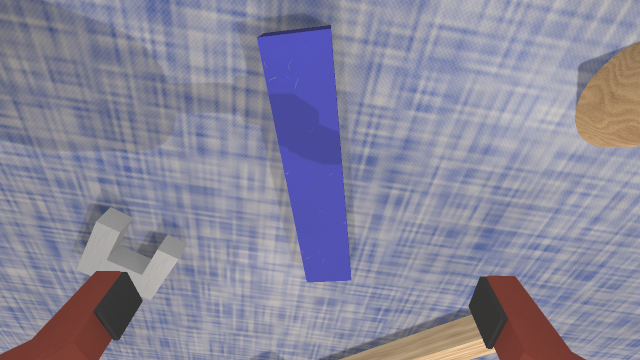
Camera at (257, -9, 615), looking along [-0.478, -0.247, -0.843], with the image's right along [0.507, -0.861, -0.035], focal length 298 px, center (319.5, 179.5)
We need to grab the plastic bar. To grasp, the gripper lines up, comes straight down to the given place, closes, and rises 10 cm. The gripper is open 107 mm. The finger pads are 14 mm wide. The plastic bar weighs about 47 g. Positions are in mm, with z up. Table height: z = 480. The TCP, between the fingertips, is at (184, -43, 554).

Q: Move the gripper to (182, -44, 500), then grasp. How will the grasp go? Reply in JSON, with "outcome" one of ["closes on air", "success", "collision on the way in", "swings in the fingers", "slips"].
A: {"outcome": "closes on air"}

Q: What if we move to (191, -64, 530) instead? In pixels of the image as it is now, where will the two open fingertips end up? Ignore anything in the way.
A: (227, 245) and (502, 247)

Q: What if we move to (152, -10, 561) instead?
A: (3, 319) and (328, 325)

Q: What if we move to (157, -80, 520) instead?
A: (239, 284) and (459, 287)

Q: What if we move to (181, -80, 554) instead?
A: (239, 327) and (546, 333)
